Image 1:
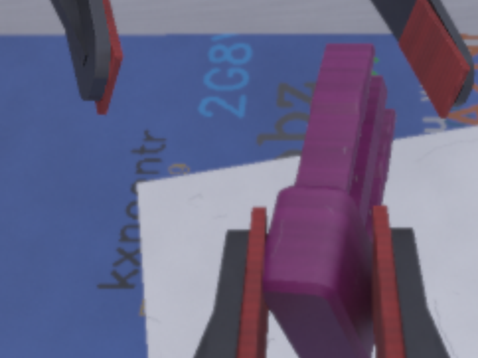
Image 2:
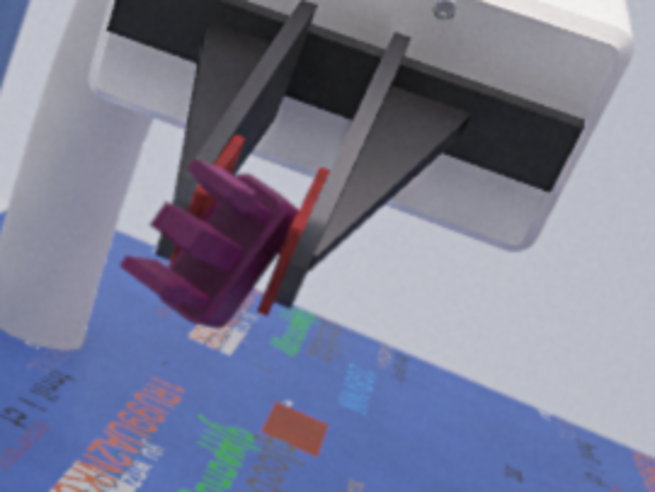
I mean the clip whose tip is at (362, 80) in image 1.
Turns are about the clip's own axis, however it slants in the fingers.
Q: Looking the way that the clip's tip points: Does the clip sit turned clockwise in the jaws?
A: no
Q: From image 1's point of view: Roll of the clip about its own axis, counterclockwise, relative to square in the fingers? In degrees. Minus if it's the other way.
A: +14
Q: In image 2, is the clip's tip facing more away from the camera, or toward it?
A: toward
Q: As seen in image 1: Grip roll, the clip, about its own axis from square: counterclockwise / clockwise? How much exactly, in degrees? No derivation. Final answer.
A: 14° counterclockwise
